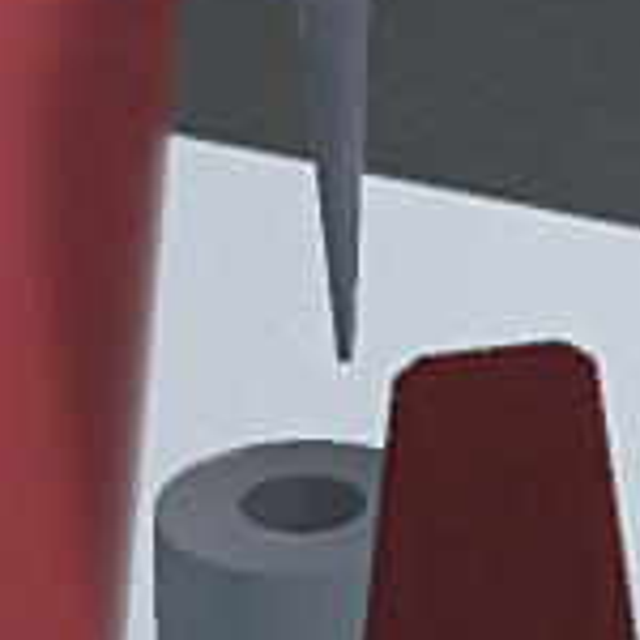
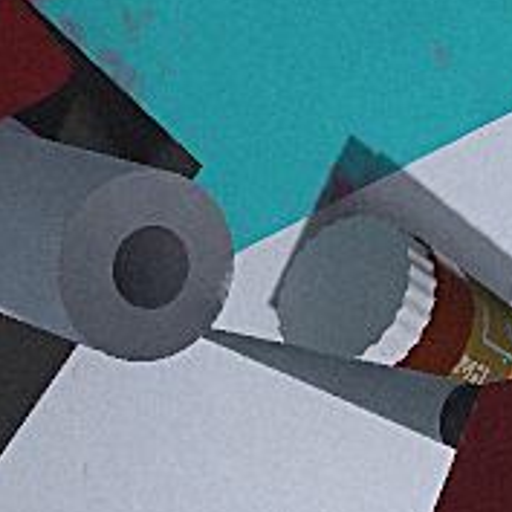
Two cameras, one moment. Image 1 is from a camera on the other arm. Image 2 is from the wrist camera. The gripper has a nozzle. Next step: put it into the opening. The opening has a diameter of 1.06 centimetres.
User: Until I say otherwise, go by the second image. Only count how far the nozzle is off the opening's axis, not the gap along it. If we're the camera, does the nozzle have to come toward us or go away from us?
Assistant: toward us
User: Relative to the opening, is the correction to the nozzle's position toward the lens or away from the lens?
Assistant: Toward the lens
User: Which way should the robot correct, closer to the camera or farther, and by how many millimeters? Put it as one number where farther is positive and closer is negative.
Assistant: -2.0 mm
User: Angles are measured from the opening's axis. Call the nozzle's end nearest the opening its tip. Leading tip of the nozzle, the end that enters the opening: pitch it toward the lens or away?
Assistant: Away
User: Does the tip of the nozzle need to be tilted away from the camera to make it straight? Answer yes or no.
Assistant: yes
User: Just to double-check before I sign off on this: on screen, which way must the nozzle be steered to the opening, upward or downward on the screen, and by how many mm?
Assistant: Upward, 5.4 mm
